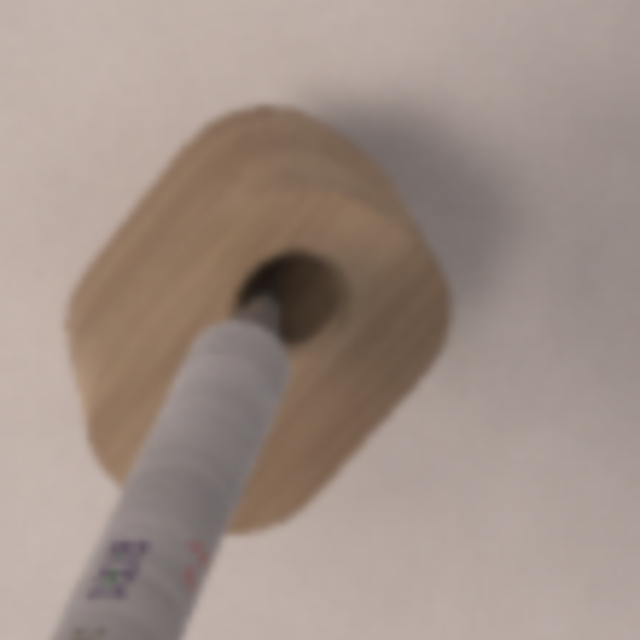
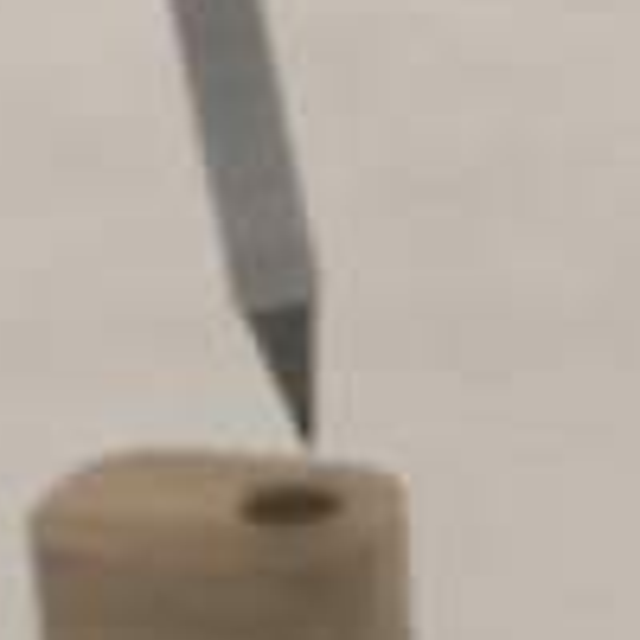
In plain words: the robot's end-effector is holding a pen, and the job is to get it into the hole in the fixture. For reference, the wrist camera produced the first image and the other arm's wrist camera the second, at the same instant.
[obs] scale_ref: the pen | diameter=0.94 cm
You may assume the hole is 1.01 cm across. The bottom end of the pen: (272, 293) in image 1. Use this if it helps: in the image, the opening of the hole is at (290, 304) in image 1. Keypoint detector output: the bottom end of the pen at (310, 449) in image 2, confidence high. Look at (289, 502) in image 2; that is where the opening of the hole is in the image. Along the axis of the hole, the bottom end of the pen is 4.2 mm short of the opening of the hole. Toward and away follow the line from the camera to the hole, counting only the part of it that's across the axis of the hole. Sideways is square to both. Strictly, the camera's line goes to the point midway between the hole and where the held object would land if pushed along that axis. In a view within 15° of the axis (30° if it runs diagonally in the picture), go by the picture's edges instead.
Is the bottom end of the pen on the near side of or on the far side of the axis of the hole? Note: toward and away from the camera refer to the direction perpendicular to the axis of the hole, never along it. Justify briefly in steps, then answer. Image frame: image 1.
Image 1: leading end at (272, 293), hole at (290, 304)
Image 2: leading end at (310, 449), hole at (289, 502)
Let g be the gap along the axis, d the offset away from image 1's camera, and s the offset to the right in image 1
s ≈ -1.2 mm
In image 1 it looks -1.7 mm out along the axis: 0.45 g + 0.89 d = -1.7
In image 2 it looks 5.2 mm out along the axis: 0.91 g - 0.25 d - 0.32 s = 5.2
Solving: g = 4.2 mm, d = -4.0 mm
Answer: near side
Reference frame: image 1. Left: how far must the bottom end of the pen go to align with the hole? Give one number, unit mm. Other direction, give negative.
-1.2
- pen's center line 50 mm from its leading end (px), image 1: (145, 575)
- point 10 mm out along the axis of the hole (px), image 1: (308, 348)
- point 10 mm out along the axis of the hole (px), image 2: (282, 410)
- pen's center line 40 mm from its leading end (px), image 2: (228, 63)
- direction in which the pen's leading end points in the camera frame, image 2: [0.20, 0.97, 0.16]
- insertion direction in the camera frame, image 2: [0.04, 0.88, 0.48]
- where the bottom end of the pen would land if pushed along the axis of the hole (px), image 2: (312, 486)
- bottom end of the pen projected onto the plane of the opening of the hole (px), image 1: (265, 275)
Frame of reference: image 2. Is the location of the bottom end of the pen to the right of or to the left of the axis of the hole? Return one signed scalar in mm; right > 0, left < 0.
+2.5
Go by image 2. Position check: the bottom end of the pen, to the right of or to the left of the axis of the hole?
right
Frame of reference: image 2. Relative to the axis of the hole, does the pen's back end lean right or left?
left
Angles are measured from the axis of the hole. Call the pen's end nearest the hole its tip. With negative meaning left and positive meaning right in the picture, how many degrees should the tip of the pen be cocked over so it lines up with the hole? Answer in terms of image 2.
-8°
